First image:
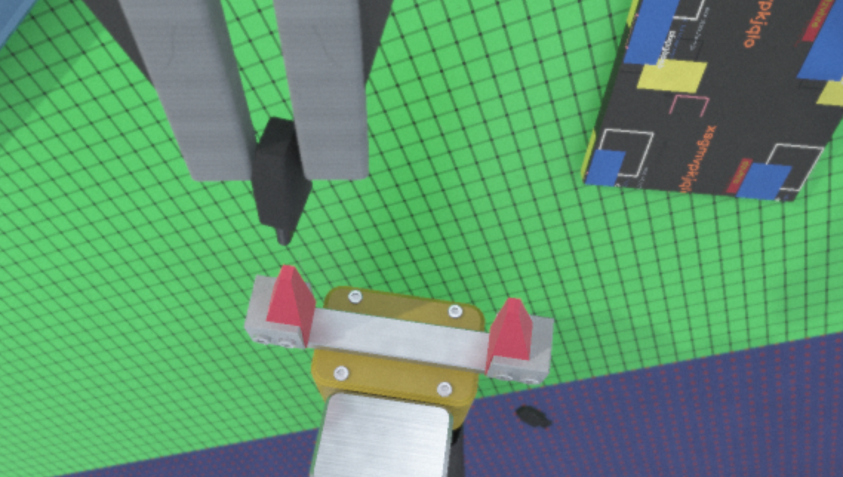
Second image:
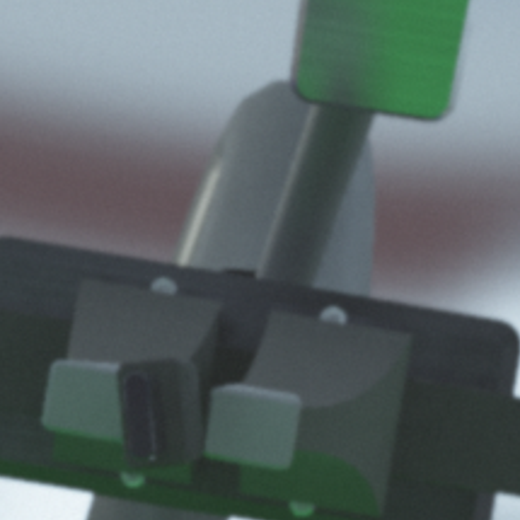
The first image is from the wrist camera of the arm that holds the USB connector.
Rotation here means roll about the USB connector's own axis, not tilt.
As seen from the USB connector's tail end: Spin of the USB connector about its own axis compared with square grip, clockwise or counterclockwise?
Clockwise
